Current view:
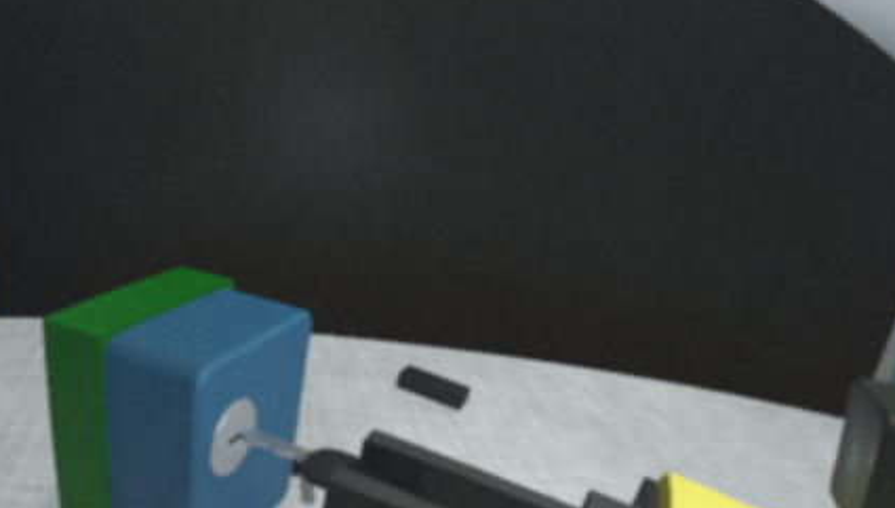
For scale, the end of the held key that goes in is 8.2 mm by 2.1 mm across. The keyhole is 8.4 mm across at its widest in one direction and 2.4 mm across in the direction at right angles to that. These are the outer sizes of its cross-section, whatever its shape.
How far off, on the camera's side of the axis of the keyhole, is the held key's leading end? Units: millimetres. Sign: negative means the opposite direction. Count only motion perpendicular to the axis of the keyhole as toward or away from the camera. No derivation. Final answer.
0

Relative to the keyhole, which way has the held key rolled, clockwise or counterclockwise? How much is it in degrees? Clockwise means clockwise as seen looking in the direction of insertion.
Unclear from this view: somewhere between 21 deg clockwise and 22 deg counterclockwise. I'd look again from closer, or from another side.
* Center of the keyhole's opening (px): x=234, y=438
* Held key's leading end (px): x=242, y=433
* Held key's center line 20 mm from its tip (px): x=291, y=452
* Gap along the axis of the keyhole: 2 mm
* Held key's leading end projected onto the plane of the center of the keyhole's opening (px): x=237, y=431
